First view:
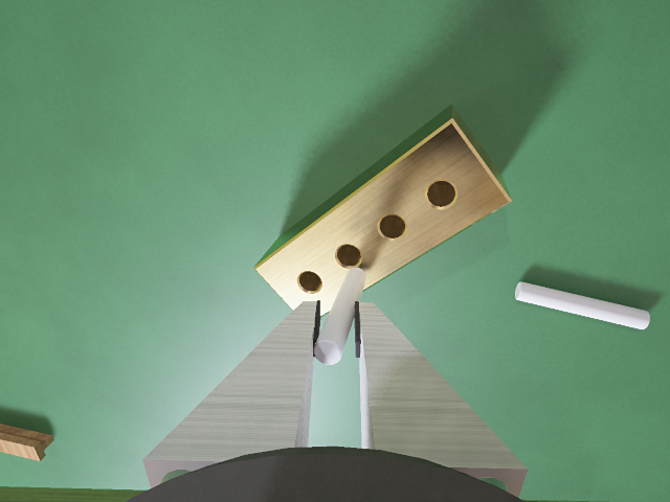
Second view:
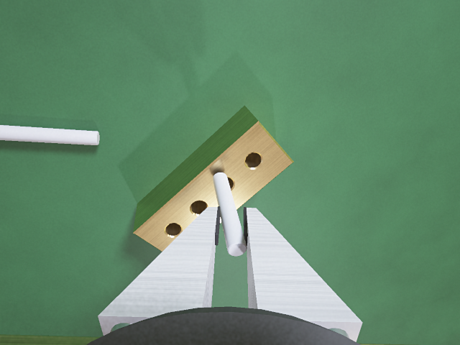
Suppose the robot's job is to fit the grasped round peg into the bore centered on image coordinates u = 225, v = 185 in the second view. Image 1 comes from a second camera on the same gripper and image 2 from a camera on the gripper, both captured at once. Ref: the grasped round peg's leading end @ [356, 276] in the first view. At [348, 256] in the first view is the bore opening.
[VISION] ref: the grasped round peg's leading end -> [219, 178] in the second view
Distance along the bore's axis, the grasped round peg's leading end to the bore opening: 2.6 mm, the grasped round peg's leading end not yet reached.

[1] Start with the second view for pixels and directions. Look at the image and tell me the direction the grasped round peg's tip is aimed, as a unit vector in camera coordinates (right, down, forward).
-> [-0.17, -0.55, 0.82]
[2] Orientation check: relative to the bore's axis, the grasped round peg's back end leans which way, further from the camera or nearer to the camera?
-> Further
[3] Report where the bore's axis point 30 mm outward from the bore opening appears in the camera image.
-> [240, 225]
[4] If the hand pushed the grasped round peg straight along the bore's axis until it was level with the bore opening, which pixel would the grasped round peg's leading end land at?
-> [218, 175]
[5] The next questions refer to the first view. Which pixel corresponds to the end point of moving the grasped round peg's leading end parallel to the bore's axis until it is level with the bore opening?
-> [358, 272]
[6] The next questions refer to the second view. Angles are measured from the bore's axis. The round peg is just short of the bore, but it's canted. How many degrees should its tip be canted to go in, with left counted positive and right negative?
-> +3°
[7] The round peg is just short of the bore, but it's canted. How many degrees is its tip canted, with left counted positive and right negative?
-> -3°
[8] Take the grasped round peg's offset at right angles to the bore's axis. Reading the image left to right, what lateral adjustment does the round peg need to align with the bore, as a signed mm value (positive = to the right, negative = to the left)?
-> +1 mm
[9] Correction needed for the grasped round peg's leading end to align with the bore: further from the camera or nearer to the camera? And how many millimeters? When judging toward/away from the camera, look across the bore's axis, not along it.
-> 6 mm further
